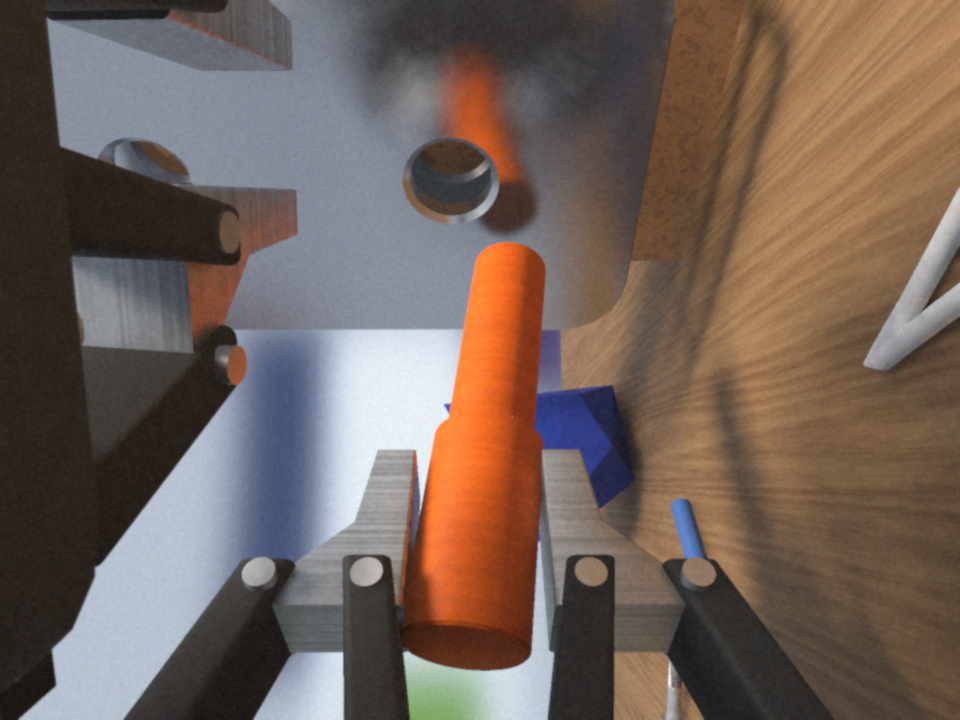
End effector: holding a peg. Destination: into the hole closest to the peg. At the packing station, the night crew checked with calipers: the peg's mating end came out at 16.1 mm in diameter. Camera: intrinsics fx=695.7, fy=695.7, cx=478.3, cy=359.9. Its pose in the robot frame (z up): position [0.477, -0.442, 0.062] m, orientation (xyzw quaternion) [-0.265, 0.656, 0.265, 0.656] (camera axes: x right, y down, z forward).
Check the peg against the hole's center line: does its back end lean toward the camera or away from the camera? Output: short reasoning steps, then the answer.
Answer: If it were straight, the peg would be seen about 37° from end-on
It's seen about 42° from end-on
Its back end leans 42 - 37 = 5° away from the camera, so its tip points toward the camera
Answer: Away
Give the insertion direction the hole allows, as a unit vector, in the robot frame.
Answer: [1.00, 0.00, 0.00]
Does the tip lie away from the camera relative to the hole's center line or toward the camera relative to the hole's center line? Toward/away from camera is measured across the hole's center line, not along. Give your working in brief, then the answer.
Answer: Tip at (510, 270), hole at (450, 183)
Gap along the axis ≈ 12.9 mm
Pushed straight in, it lands at (508, 237)
Its miss has a component of 54.9 px away from the camera
Scale that way ≈ 3.75 px/mm
Offset = 54.9 / 3.75 = 14.6 mm
Answer: Away
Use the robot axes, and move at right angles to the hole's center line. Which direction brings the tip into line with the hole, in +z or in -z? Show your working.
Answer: Move right ≈ -13.3 mm, along [0.00, 0.00, -1.00]
Move away from the camera ≈ -14.7 mm, along [0.00, 1.00, 0.00]
z: -13.3 × -1.0 + -14.7 × 0.0 = 13.3 mm
Answer: +z
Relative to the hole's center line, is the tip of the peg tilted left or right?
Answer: Right
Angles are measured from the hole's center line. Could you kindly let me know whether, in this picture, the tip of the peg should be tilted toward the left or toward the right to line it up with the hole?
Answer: The tip should be tilted toward the left.
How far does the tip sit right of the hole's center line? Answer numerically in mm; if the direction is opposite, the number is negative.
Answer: 13.3
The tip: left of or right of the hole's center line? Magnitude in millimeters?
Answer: 13.3 mm right
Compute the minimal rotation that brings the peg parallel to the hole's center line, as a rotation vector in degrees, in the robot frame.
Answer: [0, -6, 5]
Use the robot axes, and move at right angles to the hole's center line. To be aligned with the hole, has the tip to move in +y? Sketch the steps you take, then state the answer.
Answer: Move right ≈ -13.3 mm, along [0.00, 0.00, -1.00]
Move away from the camera ≈ -14.7 mm, along [0.00, 1.00, 0.00]
y: -13.3 × 0.0 + -14.7 × 1.0 = -14.7 mm
Answer: No
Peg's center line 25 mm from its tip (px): (500, 352)
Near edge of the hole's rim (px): (449, 144)
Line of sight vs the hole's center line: 30°
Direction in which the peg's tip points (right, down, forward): [0.11, -0.75, 0.65]
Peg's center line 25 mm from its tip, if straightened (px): (514, 345)
